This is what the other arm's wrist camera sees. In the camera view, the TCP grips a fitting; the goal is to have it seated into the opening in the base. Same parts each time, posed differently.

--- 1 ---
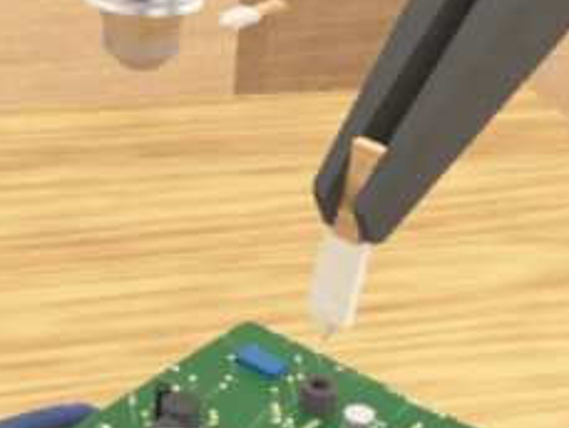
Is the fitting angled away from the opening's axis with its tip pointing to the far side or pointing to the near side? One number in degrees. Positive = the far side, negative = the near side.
-7
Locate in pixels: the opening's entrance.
[319, 384]

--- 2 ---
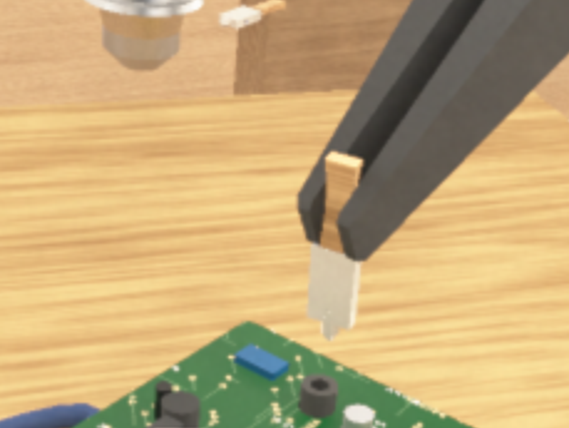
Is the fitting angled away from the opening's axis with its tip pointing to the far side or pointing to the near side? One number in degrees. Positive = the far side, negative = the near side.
5
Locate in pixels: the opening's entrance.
[319, 384]

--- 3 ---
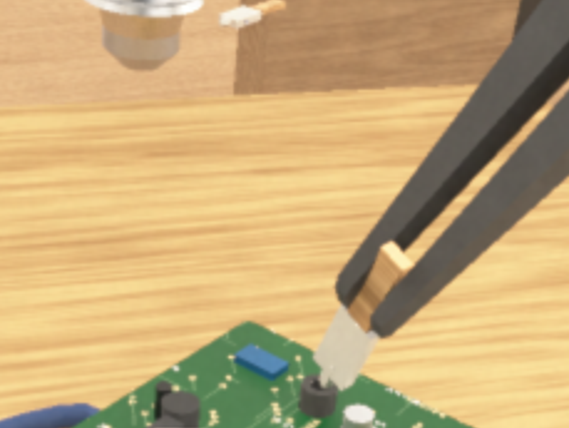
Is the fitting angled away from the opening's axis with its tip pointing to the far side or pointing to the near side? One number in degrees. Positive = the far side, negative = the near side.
17
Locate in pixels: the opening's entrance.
[319, 384]

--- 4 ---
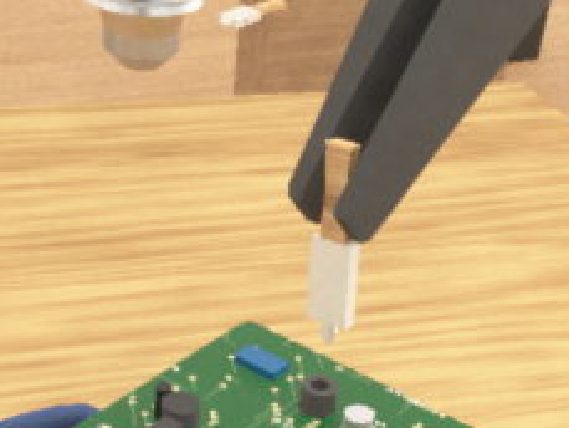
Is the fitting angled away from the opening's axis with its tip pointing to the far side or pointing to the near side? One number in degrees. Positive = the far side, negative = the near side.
-8
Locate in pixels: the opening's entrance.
[319, 384]

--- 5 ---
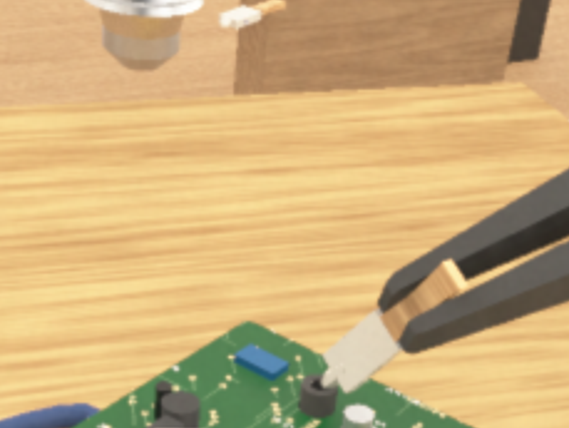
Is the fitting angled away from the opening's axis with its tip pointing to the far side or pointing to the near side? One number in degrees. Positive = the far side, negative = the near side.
13
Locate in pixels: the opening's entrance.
[319, 384]
